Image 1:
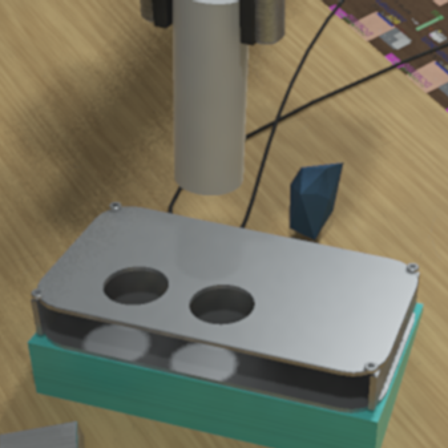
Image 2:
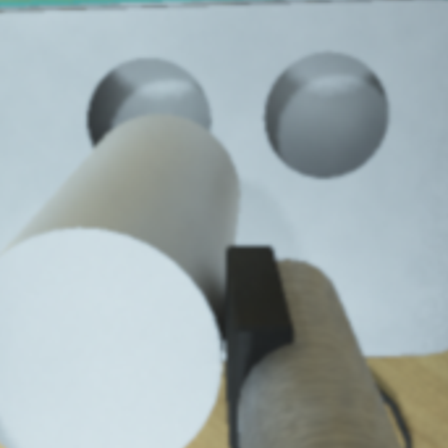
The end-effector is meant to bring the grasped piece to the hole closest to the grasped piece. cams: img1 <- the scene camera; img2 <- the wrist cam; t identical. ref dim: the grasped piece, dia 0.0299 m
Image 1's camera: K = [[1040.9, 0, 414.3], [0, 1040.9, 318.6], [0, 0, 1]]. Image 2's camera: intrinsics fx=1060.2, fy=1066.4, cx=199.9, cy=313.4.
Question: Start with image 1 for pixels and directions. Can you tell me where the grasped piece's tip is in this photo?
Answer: [208, 176]
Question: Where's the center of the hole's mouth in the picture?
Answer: [222, 304]
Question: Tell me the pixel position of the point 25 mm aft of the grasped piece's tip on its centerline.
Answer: [209, 126]
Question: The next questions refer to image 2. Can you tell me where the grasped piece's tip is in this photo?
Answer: [161, 194]
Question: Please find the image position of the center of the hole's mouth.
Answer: [149, 122]
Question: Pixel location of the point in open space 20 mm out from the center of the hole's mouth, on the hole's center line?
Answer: [145, 134]
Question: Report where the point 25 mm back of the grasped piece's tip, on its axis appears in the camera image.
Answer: [147, 226]
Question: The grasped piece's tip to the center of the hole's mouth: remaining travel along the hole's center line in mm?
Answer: 66.9 mm
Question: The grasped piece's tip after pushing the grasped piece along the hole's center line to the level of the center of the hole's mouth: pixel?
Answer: [170, 137]
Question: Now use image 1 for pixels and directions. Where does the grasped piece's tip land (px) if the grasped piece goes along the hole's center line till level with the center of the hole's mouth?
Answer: [214, 297]
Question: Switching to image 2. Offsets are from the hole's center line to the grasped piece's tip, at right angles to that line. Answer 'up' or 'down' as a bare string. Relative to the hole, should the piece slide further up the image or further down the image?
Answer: up
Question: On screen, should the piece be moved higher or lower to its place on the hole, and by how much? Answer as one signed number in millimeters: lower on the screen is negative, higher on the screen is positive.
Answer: +3.8 mm
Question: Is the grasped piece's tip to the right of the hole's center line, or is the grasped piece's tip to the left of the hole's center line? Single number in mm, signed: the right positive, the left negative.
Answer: 5.3
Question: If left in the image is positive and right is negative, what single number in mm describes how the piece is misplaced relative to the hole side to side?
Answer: -5.3 mm
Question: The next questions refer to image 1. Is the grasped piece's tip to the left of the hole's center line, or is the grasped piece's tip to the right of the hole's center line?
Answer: Left
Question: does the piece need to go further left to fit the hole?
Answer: no
